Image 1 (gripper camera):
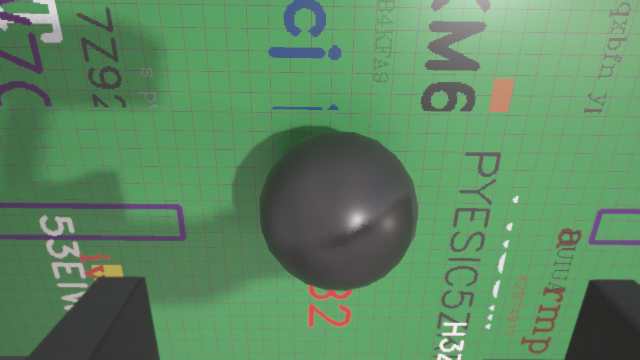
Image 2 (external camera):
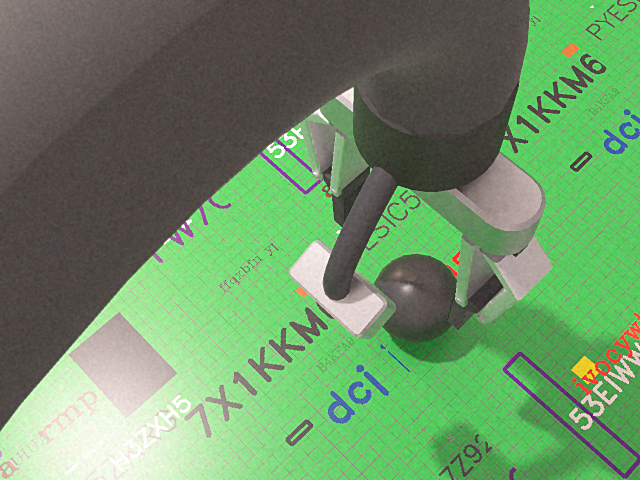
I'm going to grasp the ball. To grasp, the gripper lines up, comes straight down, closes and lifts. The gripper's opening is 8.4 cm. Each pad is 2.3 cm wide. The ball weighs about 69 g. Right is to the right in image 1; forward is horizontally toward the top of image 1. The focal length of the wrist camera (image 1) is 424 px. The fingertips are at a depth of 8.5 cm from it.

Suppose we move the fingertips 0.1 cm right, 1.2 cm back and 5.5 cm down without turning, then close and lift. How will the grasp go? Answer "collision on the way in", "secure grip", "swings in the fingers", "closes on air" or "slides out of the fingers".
slides out of the fingers
